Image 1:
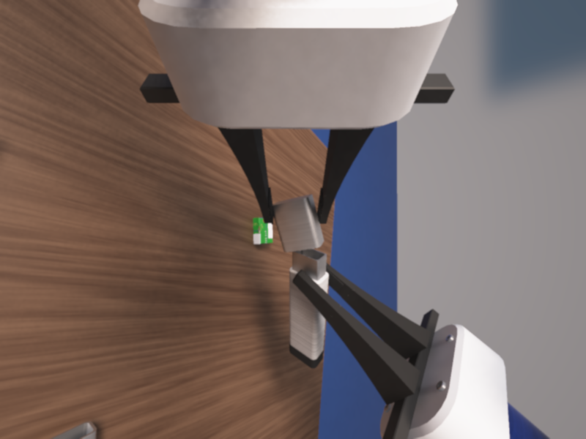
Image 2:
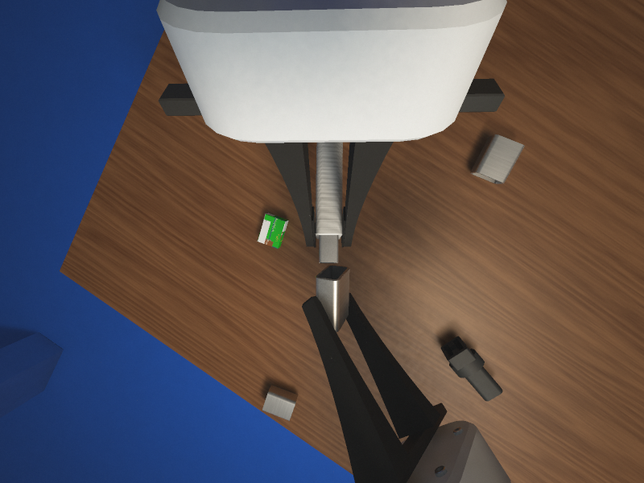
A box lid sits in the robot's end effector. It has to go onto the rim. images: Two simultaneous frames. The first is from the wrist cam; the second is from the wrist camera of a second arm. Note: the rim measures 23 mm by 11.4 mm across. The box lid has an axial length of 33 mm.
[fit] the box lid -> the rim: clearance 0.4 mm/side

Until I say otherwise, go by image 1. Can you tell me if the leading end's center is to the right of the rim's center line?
No
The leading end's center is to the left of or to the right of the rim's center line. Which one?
Left
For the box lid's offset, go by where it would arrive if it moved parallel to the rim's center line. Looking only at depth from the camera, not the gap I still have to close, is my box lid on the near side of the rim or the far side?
It's on the near side.
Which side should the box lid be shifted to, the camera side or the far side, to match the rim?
The far side, 1.4 mm.
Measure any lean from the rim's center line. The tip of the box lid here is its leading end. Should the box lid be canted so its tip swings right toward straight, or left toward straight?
Left
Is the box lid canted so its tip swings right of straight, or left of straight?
Right
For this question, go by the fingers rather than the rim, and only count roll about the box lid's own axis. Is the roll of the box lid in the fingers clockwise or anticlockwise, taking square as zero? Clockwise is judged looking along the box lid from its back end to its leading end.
Clockwise
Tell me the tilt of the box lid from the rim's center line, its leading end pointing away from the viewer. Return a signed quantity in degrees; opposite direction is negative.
-11
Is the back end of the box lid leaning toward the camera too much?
No
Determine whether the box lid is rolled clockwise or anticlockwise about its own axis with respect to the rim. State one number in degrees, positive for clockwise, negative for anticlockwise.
-21
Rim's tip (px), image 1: (309, 252)
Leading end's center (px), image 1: (304, 246)
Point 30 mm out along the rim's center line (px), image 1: (310, 212)
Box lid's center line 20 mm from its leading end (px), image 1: (296, 218)
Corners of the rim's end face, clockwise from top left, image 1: (291, 250), (300, 244), (327, 254), (318, 261)
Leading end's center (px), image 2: (333, 271)
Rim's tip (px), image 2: (328, 262)
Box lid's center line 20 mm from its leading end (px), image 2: (333, 301)
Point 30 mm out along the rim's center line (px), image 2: (327, 313)
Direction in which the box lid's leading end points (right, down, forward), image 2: [0.00, -0.97, -0.23]
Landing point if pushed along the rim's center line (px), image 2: (333, 263)
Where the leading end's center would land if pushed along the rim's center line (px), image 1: (303, 253)
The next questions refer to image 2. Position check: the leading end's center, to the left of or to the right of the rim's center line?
Right
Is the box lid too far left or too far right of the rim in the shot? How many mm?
Right, 3.2 mm
